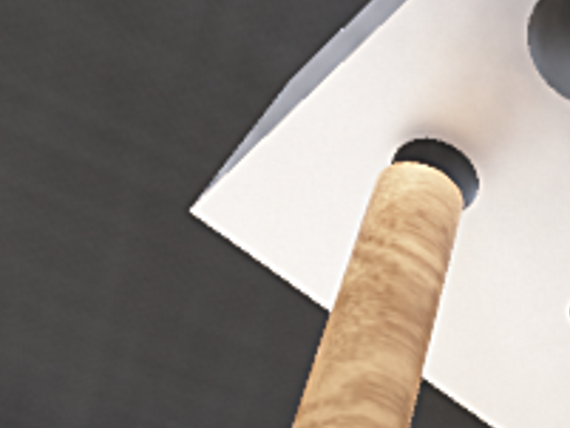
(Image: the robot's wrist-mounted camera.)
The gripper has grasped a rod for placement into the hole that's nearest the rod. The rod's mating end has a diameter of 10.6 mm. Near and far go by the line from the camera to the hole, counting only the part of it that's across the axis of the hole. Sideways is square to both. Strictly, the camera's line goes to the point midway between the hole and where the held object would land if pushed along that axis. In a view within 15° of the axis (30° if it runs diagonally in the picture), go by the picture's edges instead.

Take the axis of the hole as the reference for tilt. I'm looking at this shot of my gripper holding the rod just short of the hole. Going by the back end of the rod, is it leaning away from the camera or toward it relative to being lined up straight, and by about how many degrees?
Away from the camera, 11°
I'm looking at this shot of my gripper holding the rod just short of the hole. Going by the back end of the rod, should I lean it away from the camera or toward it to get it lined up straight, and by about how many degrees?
Toward the camera, 11°
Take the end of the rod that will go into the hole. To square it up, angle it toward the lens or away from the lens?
Away from the lens
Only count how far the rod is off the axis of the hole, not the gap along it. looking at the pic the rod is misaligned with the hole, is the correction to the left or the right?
to the right
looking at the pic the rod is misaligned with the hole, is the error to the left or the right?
to the left
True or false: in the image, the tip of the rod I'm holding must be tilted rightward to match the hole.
True
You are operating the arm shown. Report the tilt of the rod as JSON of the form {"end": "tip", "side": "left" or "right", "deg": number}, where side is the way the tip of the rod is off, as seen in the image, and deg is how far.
{"end": "tip", "side": "left", "deg": 5}
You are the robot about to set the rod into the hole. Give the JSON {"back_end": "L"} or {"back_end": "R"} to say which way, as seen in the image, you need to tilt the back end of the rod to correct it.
{"back_end": "L"}
